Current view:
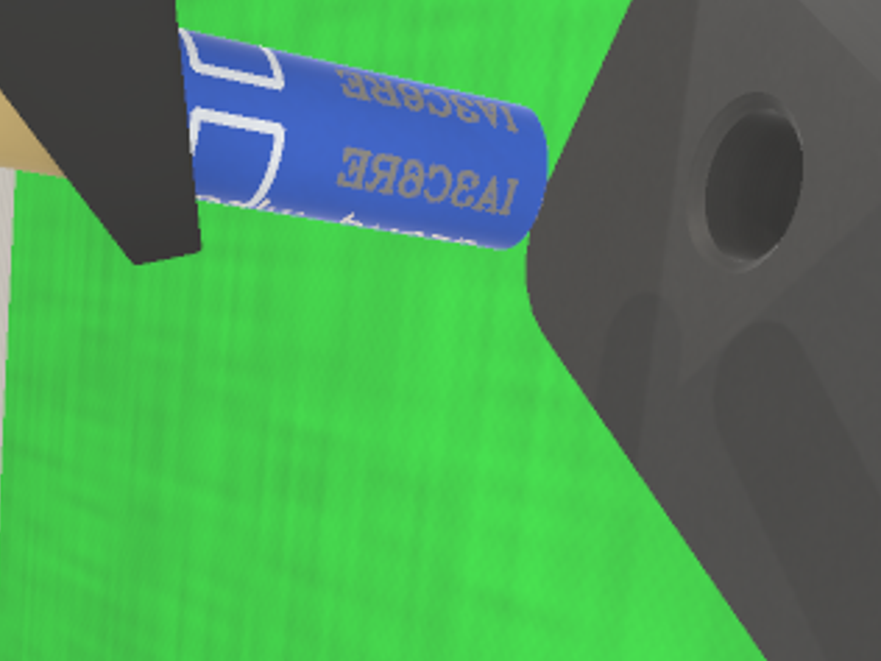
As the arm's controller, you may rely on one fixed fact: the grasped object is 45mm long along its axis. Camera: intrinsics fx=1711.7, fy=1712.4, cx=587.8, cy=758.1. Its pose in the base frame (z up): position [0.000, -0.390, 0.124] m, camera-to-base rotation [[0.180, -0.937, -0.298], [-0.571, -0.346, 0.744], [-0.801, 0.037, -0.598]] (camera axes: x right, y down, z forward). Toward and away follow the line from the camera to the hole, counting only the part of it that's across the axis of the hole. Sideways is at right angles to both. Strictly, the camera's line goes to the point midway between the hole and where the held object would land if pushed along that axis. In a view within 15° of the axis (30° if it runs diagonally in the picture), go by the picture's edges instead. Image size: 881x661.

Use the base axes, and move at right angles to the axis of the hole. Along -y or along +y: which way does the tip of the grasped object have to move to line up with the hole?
-y

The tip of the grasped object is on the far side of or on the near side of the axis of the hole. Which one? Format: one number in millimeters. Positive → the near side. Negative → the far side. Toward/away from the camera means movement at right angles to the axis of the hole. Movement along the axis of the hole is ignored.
-8.7

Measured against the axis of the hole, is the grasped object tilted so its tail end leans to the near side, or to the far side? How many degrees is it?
1° to the far side

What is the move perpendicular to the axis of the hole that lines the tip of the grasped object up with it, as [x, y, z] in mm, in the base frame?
[2.8, -8.8, 0.0]

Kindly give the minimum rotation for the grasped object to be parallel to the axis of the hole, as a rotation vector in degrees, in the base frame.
[1, 0, 0]

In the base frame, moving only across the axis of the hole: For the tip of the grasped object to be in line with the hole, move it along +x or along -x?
+x

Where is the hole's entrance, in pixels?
(742, 184)

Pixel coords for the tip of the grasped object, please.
(513, 179)

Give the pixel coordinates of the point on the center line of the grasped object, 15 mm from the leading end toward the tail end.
(334, 144)

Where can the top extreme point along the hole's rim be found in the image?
(758, 107)

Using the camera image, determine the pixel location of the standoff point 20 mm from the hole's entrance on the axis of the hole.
(527, 137)

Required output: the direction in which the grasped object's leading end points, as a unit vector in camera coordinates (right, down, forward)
[0.81, -0.03, 0.58]

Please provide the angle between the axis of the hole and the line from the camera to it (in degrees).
50

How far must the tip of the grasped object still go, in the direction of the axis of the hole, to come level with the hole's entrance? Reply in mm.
14.9 mm

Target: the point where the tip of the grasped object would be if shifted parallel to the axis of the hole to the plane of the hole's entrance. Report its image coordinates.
(665, 209)
